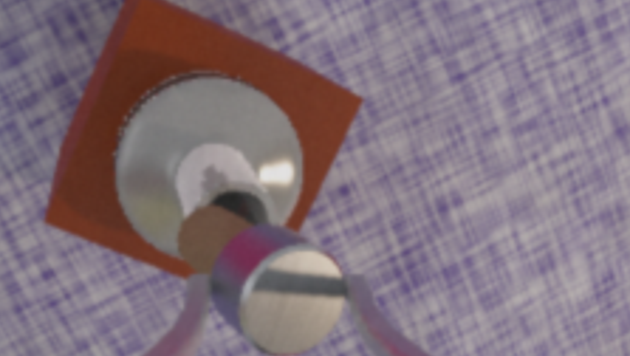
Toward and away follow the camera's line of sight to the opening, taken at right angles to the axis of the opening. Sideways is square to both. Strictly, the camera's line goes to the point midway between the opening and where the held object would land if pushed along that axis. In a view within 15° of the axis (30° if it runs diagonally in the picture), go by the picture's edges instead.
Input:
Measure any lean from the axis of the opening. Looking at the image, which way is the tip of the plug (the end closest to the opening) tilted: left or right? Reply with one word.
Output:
left
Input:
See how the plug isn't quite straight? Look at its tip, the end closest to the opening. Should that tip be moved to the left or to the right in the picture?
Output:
Right
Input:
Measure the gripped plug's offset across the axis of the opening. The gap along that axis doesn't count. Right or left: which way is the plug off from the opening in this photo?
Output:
It's off to the left.
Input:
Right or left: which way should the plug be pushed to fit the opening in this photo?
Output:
It should be pushed to the right.
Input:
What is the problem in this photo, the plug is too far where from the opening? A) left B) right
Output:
A
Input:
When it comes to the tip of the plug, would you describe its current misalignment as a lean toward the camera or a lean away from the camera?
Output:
Toward
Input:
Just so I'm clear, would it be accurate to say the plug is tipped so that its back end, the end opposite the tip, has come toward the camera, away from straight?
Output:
No
